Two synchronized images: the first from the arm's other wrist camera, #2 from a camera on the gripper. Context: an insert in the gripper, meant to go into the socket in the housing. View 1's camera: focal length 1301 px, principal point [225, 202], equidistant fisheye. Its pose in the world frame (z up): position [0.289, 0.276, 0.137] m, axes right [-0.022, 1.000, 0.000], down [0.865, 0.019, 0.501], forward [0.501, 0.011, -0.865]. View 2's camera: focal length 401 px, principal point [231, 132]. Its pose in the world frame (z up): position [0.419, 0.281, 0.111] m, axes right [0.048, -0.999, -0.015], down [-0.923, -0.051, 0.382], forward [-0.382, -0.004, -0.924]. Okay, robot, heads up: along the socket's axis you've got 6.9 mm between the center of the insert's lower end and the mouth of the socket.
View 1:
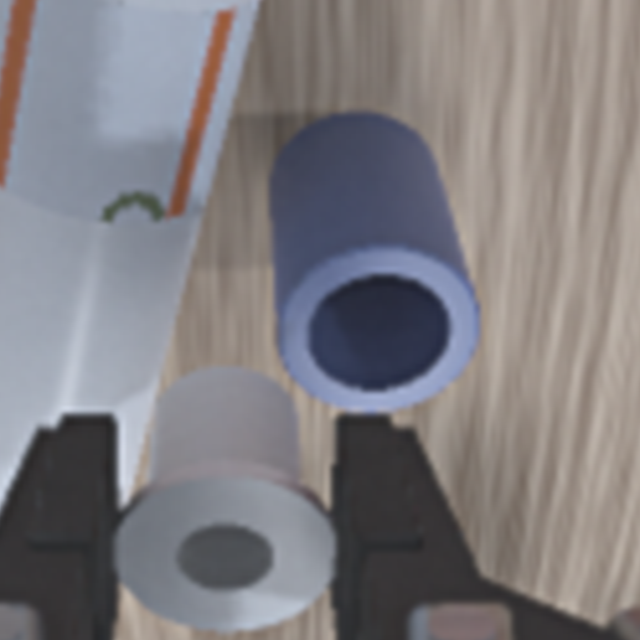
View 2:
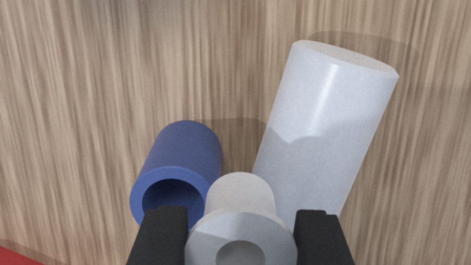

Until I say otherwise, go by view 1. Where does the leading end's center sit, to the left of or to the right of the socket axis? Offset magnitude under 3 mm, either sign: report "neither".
Left
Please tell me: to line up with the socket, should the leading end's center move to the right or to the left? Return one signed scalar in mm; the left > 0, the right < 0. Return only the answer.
-16.1
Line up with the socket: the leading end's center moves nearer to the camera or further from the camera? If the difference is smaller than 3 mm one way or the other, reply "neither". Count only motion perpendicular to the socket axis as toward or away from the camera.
Nearer
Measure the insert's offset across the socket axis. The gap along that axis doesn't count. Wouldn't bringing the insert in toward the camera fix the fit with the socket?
Yes
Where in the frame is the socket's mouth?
[379, 334]
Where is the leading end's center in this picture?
[225, 424]
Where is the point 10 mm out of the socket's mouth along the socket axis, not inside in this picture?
[389, 395]
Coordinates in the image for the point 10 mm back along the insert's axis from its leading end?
[225, 492]
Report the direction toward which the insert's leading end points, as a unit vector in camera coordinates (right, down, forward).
[0.00, -0.50, 0.87]
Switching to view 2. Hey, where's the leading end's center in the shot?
[240, 202]
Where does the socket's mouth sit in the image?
[173, 206]
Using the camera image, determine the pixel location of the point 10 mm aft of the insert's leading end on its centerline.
[240, 230]
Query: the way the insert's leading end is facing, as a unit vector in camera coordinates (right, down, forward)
[0.02, -0.38, 0.92]
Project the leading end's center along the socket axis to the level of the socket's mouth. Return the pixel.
[239, 185]
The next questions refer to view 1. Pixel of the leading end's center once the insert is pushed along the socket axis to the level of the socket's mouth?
[225, 381]
